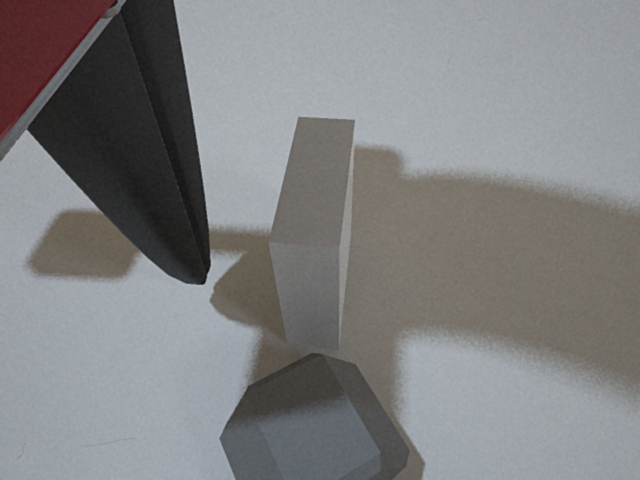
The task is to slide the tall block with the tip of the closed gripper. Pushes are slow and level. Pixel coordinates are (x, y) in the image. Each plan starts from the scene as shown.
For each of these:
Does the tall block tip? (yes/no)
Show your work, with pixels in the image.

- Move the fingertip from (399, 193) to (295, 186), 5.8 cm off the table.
Center of mass: (319, 238)
The push is 5.8 cm up, and the edge of the base is 1.0 cm past the center of mass.
Tipping takes table friction over about 0.2, and most tables have more.
Answer: yes

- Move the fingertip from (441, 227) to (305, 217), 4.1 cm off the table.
Center of mass: (319, 238)
The push is 4.1 cm up, and the edge of the base is 1.0 cm past the center of mass.
Tipping takes table friction over about 0.2, and most tables have more.
Answer: yes
